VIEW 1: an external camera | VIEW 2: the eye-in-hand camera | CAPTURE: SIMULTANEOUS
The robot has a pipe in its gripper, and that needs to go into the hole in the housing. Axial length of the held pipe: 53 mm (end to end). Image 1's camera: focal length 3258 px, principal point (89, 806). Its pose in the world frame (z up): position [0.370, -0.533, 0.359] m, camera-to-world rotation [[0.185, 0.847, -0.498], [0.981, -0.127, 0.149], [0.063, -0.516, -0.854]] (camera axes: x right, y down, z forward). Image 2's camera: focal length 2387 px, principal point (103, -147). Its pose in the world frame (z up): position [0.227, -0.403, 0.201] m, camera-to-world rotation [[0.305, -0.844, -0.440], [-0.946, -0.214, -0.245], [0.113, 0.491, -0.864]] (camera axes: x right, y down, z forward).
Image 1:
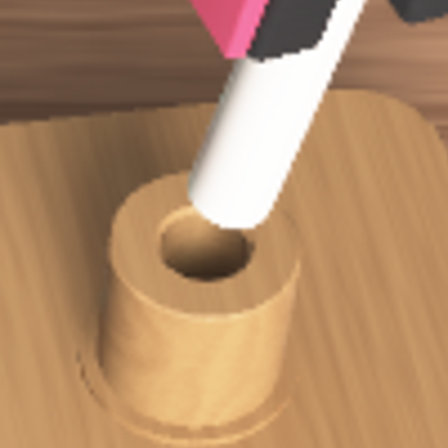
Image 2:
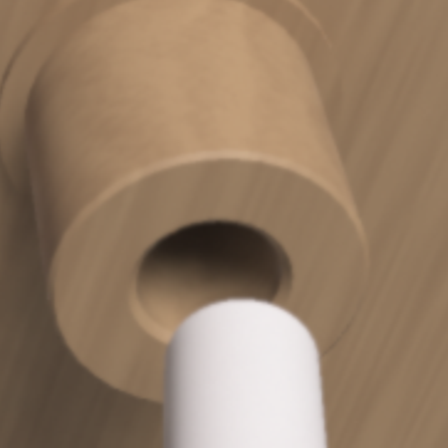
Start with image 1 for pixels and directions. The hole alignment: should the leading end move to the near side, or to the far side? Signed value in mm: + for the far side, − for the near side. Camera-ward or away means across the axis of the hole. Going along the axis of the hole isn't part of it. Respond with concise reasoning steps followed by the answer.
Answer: Image 1: leading end at (229, 193), hole at (204, 243)
Image 2: leading end at (241, 365), hole at (210, 285)
Let g be the gap along the axis, d the offset away from image 1's camera, and s the offset to the right in image 1
s ≈ 2.0 mm
In image 1 it looks 5.8 mm out along the axis: 0.66 g + 0.75 d = 5.8
In image 2 it looks 0.7 mm across the axis (right is positive): -0.74 d - 0.68 s = 0.7
Solving: g = 12.0 mm, d = -2.8 mm
=> +2.8
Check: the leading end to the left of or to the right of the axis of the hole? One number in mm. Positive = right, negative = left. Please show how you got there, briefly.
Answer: Leading end at (229, 193), hole at (204, 243)
Gap along the axis ≈ 12.0 mm
Pushed straight in, it lands at (219, 264)
Its miss has a component of 17.3 px right
Scale that way ≈ 8.76 px/mm
Offset = 17.3 / 8.76 = 2.0 mm
=> +2.0
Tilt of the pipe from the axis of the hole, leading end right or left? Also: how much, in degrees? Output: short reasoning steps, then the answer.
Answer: Leading end at (229, 193)
20 mm back along its center line: (281, 72)
If it were straight, that would be at (248, 64)
The difference has a component of 33.8 px right
At about 9.48 px/mm, that's 33.8 / 9.48 = 3.6 mm
Its rear end leans asin(3.6 / 20) = 10° that way, so its leading end points left
=> left, 10°
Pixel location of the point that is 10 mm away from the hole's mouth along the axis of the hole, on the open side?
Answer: (213, 183)
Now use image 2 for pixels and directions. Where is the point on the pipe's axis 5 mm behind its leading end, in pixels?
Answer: (243, 413)
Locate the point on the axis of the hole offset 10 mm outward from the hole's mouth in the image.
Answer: (233, 385)
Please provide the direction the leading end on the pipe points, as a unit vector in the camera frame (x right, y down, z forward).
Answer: [0.03, -0.40, 0.92]
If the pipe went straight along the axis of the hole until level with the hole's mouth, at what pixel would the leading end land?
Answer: (212, 245)
